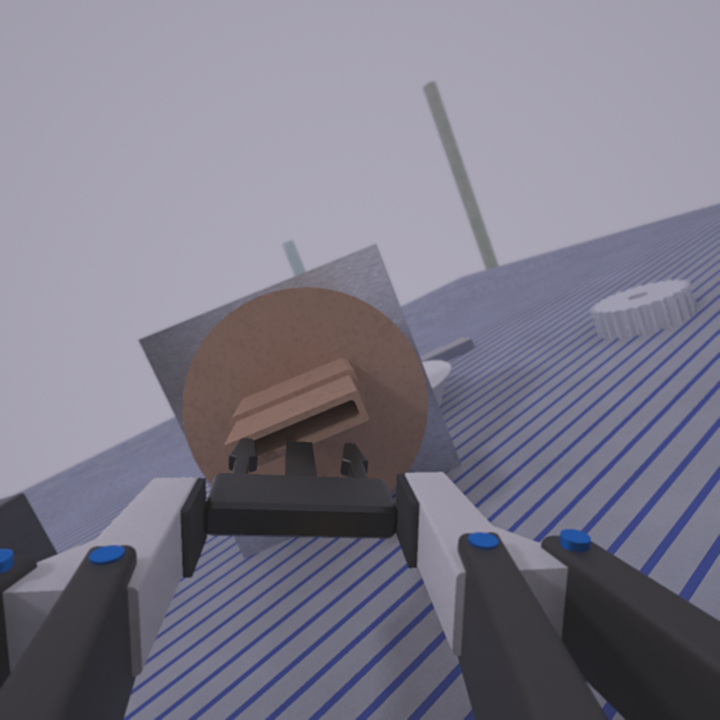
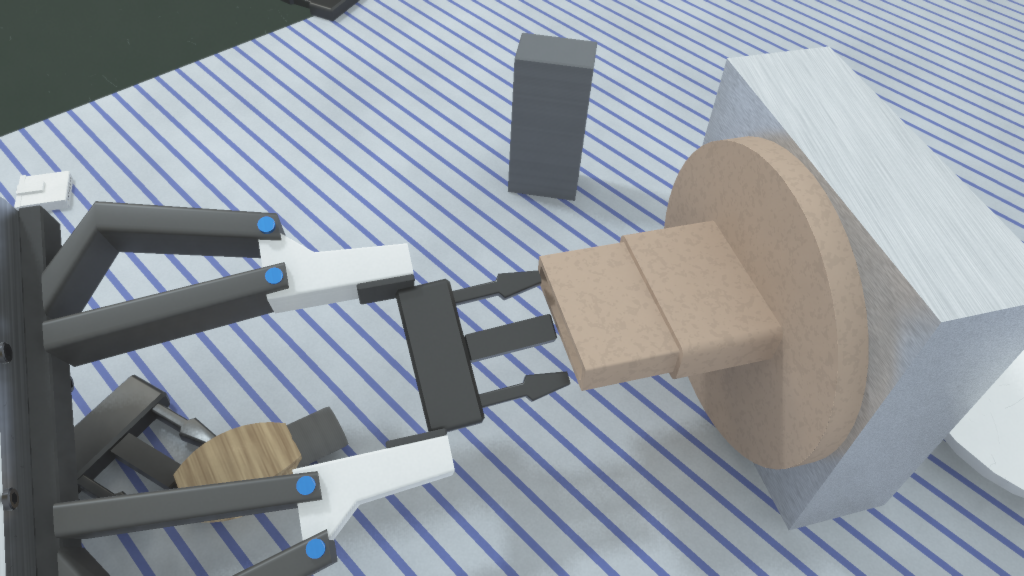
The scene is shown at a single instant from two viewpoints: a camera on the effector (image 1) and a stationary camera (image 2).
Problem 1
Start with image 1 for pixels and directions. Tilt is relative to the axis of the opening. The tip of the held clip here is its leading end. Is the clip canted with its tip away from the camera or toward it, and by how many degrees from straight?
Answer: Tip toward the camera, 4°
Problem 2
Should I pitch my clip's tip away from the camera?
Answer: Yes.
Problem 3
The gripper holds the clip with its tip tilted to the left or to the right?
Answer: The tip is tilted to the left.
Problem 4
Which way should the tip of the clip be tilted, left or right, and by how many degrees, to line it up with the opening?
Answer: Right, 3 degrees
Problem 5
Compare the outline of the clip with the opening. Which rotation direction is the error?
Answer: Clockwise
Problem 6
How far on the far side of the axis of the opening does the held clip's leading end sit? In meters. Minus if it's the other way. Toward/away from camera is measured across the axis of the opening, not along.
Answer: 0.0044
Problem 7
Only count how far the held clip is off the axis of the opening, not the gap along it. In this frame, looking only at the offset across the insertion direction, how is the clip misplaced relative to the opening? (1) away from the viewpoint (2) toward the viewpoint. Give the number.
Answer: 1
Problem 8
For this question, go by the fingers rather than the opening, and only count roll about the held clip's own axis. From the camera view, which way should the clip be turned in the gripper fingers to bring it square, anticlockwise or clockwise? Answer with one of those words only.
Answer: anticlockwise
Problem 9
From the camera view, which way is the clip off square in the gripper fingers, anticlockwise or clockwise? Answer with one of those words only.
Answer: clockwise
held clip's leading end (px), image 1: (298, 448)
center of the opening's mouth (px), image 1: (296, 432)
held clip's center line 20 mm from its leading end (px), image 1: (300, 479)
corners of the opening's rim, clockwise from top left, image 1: (231, 449), (353, 398), (361, 416), (239, 467)
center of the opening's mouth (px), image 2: (559, 320)
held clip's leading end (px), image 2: (553, 327)
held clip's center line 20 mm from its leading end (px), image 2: (485, 344)
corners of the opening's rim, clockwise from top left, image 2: (540, 264), (582, 369), (580, 381), (539, 278)
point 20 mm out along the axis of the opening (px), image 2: (490, 333)
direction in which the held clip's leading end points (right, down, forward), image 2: [0.96, -0.23, 0.15]
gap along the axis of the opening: 0.0011 m
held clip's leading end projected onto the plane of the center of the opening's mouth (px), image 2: (556, 326)
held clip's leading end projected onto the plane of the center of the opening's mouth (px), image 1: (298, 447)
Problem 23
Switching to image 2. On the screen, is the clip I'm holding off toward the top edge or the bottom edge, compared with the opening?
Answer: bottom
